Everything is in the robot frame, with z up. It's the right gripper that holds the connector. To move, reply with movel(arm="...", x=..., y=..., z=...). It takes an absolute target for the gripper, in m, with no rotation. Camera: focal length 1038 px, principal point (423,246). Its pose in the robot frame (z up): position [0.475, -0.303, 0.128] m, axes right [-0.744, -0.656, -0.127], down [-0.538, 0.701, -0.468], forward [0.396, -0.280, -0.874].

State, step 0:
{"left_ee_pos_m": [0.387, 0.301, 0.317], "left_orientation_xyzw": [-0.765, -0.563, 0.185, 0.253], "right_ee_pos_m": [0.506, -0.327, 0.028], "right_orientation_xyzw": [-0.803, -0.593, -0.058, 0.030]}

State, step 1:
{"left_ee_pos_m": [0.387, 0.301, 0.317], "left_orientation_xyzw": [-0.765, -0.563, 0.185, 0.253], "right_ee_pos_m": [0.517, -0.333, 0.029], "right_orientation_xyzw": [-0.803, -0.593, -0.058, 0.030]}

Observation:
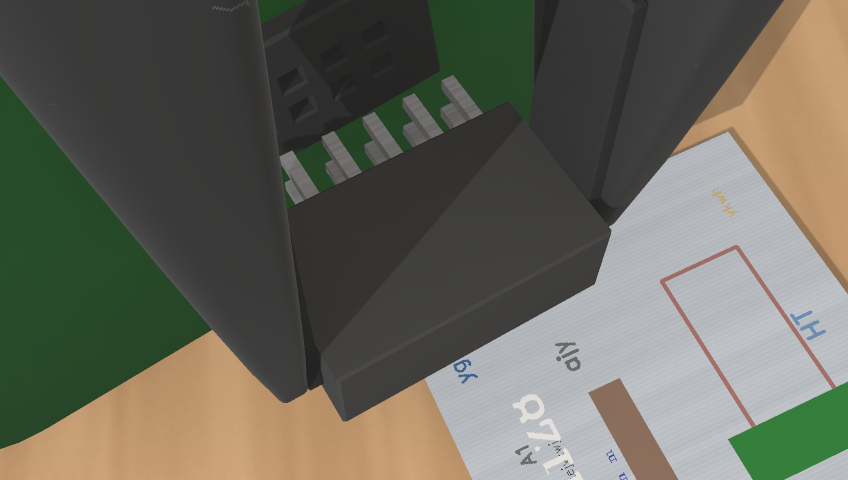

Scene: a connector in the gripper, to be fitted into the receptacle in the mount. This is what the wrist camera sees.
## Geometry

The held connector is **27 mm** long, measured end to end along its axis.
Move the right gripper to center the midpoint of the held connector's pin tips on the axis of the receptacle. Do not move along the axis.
movel(arm="right", x=0.519, y=-0.328, z=0.036)
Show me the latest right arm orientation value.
[-0.803, -0.593, -0.058, 0.030]
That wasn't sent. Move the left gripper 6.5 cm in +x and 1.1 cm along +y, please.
movel(arm="left", x=0.452, y=0.312, z=0.317)
